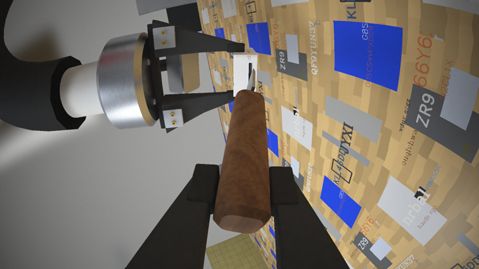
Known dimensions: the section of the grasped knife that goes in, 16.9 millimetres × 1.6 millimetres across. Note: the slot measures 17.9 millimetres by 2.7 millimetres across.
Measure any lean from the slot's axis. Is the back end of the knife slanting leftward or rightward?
It slants leftward.
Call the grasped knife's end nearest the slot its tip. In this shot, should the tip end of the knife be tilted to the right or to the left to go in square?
It should be tilted to the left.
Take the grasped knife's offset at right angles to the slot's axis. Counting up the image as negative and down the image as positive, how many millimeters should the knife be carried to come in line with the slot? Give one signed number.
+4.4 mm
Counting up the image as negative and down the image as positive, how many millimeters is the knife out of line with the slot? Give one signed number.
-4.4 mm
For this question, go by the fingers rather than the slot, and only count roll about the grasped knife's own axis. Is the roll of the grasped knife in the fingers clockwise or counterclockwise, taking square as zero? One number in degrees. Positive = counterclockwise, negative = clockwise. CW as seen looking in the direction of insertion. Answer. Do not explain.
-14
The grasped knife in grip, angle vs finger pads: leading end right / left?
Right
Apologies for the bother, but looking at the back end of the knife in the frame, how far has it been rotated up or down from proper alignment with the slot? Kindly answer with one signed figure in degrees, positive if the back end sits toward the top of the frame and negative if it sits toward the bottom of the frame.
-7°
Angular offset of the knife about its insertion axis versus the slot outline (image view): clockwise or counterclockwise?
clockwise
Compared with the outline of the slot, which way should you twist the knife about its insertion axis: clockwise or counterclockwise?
Twist it counterclockwise.
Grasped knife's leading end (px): (250, 78)
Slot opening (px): (250, 73)
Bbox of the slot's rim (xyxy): [248, 62, 252, 84]
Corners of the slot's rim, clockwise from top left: (248, 62), (252, 62), (251, 84), (248, 84)
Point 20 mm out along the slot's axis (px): (252, 80)
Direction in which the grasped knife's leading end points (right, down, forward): [0.06, -0.62, 0.78]
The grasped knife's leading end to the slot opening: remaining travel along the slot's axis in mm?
Hard to tell from nearly end-on: probably 26 to 43 mm. A side view would help.
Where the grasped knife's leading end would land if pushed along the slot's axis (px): (247, 68)
